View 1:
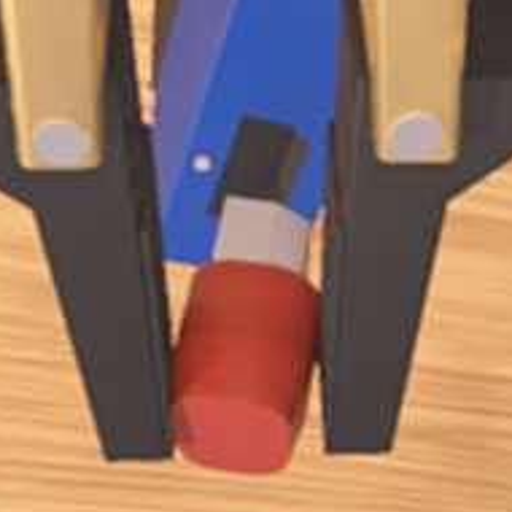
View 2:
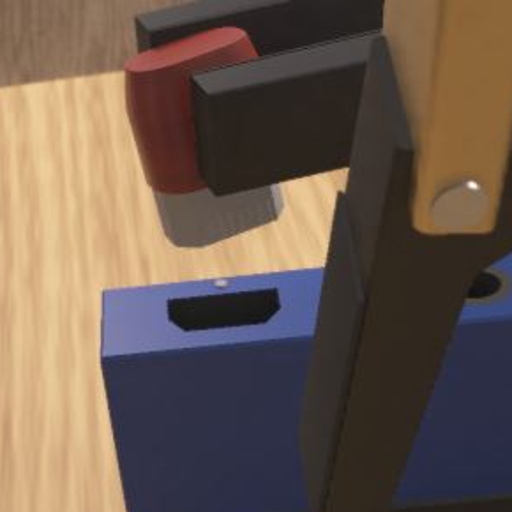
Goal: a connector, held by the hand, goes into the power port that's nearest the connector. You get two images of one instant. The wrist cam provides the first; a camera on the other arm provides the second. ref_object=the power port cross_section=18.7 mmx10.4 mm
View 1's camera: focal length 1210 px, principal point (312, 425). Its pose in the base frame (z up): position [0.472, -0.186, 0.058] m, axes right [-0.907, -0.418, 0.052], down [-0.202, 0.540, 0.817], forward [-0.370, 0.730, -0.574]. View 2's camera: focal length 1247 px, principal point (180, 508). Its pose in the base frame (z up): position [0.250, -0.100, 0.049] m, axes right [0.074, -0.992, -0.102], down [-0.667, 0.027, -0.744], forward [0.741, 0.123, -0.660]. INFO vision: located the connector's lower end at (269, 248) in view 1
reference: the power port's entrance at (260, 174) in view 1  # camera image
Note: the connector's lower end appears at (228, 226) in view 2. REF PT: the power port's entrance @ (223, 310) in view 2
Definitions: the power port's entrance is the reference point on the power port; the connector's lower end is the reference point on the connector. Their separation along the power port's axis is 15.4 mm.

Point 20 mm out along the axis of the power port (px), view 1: (264, 286)
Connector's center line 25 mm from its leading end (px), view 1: (234, 418)
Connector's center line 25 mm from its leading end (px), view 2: (188, 66)
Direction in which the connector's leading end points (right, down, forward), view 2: [0.25, 0.81, 0.52]
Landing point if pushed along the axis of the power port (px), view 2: (236, 309)
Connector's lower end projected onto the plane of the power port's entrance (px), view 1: (266, 164)
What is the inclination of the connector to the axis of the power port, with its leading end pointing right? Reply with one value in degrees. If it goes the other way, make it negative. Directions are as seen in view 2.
9
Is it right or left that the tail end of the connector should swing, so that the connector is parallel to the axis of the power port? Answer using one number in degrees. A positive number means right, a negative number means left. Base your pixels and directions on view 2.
9
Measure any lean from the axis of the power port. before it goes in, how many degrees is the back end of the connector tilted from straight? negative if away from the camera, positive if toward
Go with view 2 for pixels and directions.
-9°
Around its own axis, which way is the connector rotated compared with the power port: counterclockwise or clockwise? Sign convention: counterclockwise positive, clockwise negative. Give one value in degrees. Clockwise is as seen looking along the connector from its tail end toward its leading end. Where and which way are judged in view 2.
17
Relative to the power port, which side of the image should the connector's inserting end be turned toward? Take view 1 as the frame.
Left
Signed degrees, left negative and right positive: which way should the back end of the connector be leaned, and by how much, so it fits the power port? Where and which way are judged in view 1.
+11°
